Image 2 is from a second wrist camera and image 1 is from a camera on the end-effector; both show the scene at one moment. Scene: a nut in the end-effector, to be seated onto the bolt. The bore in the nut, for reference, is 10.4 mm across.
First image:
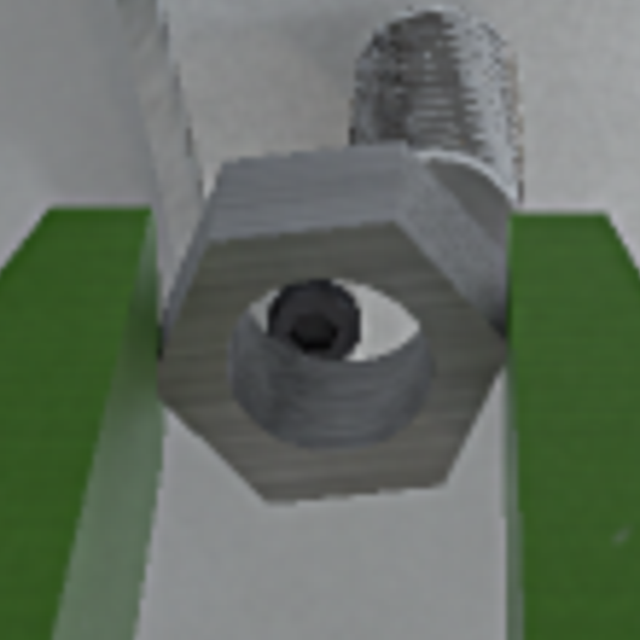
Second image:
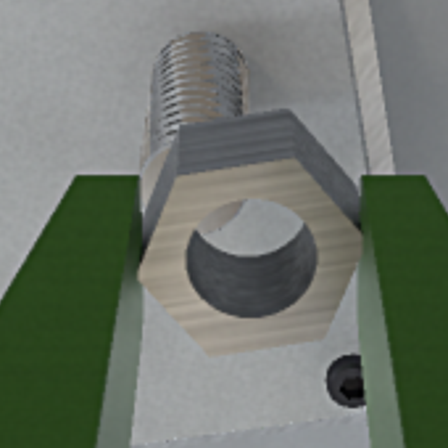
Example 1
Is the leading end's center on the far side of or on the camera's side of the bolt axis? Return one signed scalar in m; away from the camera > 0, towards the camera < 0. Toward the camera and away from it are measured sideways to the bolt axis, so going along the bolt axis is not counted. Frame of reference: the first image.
0.0013
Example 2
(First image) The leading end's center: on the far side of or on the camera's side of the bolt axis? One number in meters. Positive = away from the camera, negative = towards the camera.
0.0013
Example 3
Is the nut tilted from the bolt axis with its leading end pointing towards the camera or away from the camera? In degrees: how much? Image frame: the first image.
4 deg towards
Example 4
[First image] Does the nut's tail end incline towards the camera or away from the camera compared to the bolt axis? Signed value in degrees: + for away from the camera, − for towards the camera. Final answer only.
4
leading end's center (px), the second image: (248,200)
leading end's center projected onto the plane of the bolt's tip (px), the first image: (342,250)
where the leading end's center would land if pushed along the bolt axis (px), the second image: (249,178)
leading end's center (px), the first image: (339,279)
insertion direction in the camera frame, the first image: [-0.07, -0.49, 0.87]
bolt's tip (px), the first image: (434,234)
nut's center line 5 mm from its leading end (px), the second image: (250,234)
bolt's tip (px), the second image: (192,189)
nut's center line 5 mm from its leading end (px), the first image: (333,330)
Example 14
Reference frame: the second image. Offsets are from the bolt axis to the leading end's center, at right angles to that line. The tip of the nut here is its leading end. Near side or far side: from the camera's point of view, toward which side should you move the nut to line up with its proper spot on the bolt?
Far side
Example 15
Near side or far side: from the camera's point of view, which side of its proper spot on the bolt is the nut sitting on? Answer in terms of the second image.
Near side
